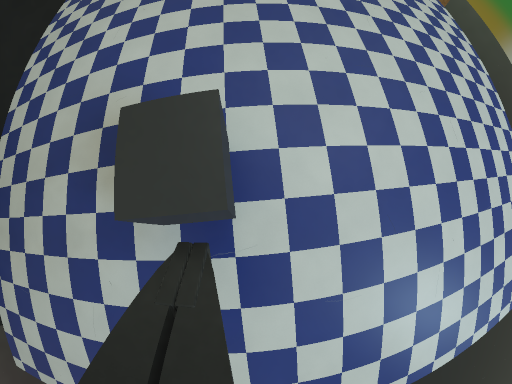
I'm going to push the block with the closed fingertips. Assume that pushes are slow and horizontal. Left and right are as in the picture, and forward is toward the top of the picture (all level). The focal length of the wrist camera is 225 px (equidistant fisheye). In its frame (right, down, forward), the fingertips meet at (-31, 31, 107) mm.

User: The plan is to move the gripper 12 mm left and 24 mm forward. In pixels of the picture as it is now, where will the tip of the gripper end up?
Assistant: (173, 206)

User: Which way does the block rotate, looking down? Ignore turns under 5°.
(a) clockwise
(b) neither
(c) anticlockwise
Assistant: a

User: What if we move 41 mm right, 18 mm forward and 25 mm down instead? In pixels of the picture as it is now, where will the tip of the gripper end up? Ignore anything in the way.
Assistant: (271, 221)

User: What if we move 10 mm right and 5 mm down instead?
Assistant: (215, 253)

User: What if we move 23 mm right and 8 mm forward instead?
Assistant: (240, 238)

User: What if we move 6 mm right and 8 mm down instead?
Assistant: (209, 252)
